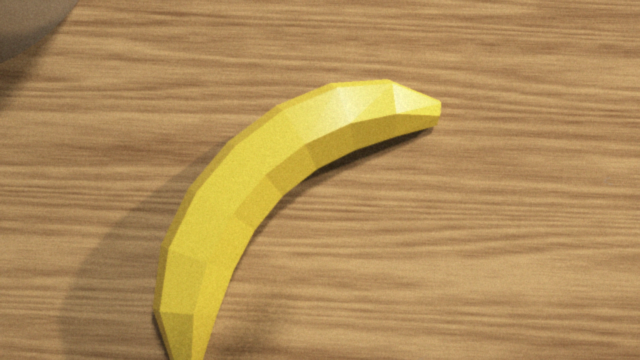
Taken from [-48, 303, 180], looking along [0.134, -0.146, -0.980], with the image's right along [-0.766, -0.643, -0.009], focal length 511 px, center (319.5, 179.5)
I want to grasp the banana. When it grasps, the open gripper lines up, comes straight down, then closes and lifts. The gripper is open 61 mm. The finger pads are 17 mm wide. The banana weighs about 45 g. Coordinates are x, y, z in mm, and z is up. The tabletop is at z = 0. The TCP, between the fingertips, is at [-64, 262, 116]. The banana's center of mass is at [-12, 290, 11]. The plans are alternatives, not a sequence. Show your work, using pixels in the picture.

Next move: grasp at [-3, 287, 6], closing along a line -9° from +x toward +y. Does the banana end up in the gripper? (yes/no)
Open fingertips: [200, 101] and [311, 229]
Their height above the table: 6 mm
Way in: clear.
The fingers overlap it by 17 mm from their tips.
Width at the pads: 27 mm
Once gripped, the pads press on it about 5° from head-on.
Weight: about 45 g
Center of mass: [269, 183], 7 mm horizontally from the middle of where it's gripped
The pads can hold that.
Answer: yes

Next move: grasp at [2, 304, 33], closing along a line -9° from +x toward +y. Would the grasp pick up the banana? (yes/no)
Open fingertips: [131, 99] and [260, 252]
Their height above the table: 33 mm
Way in: clear.
Between the pads: nothing. They close 10 mm short of it.
Answer: no

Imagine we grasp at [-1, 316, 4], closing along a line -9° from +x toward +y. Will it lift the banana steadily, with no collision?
Open fingertips: [143, 160] and [253, 292]
Their height above the table: 4 mm
Way in: clear.
The fingers overlap it by 19 mm from their tips.
Width at the pads: 32 mm
Once gripped, the pads press on it about 5° from head-on.
Weight: about 45 g
Center of mass: [269, 183], 28 mm horizontally from the middle of where it's gripped
The pads can hold that.
Answer: Yes.

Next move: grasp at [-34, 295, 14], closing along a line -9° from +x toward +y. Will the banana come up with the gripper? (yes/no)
Open fingertips: [247, 166] and [371, 308]
Their height above the table: 14 mm
Way in: a finger hits the banana at [242, 153].
Answer: no
